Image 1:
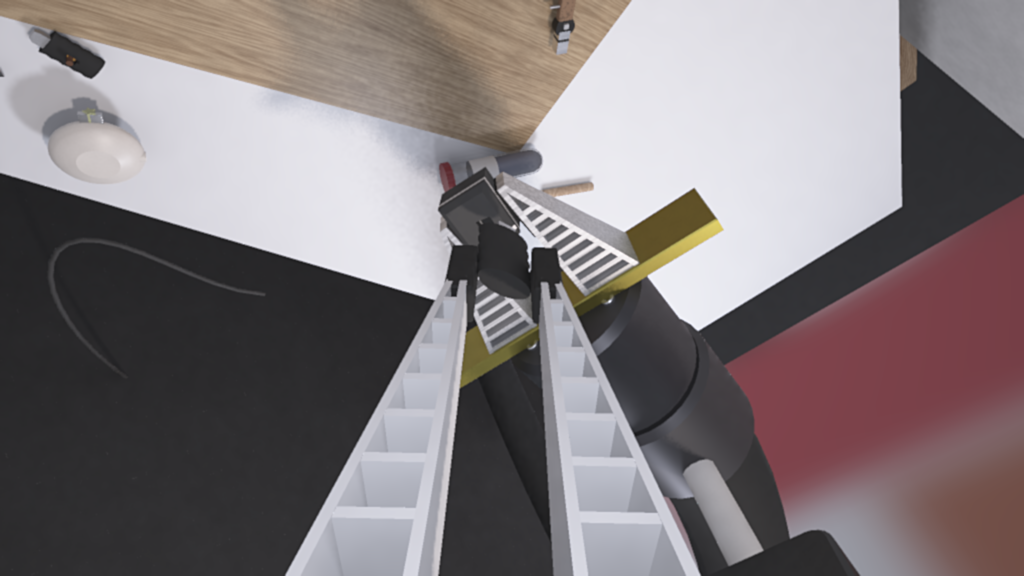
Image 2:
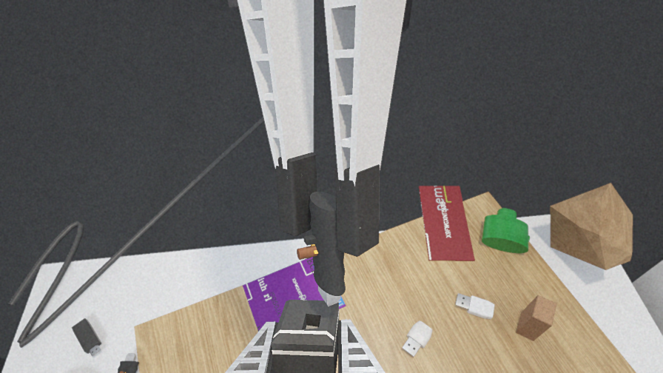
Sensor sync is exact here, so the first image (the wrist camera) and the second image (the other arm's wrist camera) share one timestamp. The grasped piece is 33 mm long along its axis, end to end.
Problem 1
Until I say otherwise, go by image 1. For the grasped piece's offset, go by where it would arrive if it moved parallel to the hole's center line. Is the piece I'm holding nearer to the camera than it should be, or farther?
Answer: It's nearer than it should be.
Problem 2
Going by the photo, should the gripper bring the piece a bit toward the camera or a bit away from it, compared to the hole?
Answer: A bit away from the camera, 3.6 mm.
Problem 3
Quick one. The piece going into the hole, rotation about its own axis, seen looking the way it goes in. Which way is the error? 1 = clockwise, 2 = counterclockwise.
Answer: 2
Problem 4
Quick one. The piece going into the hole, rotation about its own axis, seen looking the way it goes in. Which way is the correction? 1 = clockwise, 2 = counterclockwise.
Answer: 1
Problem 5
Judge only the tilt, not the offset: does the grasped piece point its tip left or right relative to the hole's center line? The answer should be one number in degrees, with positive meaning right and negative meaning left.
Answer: -1
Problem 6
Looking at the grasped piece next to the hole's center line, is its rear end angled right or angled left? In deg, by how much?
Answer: 1 degree right
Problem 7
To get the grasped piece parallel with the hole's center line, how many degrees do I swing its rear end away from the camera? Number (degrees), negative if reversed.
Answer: -1
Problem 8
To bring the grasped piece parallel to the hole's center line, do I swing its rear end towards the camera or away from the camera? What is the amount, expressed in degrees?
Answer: 1 degree towards
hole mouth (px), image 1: (488, 227)
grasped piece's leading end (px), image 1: (503, 228)
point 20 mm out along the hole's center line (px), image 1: (486, 256)
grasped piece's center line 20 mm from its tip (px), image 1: (503, 260)
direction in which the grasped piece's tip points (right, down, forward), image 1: [-0.02, -0.54, 0.84]
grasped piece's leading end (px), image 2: (330, 300)
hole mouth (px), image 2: (311, 321)
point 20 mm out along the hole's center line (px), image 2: (308, 263)
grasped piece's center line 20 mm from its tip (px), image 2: (327, 241)
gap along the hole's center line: 7.6 mm
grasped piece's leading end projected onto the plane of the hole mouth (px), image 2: (331, 321)
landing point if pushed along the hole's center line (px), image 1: (503, 218)
